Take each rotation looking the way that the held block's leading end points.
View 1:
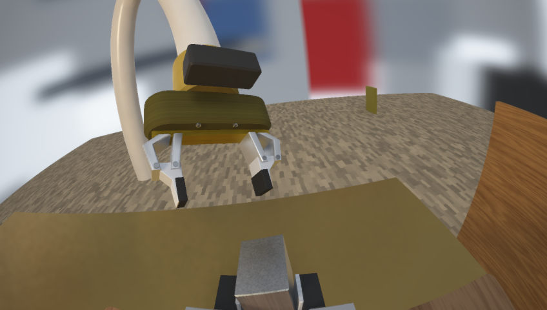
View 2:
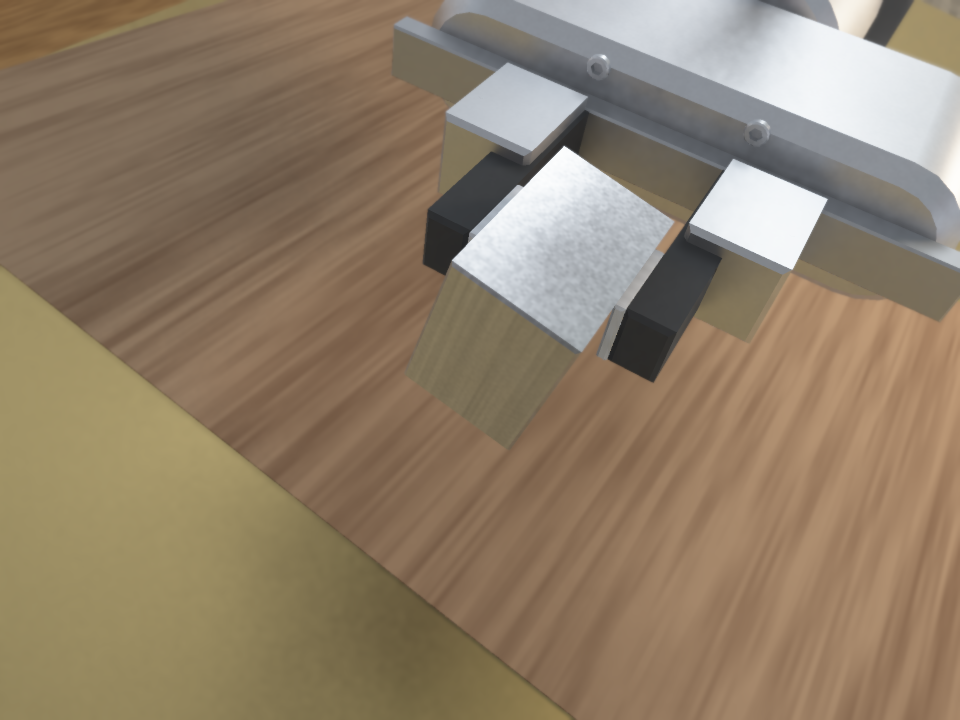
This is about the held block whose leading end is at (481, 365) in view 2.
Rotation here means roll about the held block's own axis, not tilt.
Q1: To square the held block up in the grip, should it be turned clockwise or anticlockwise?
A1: clockwise
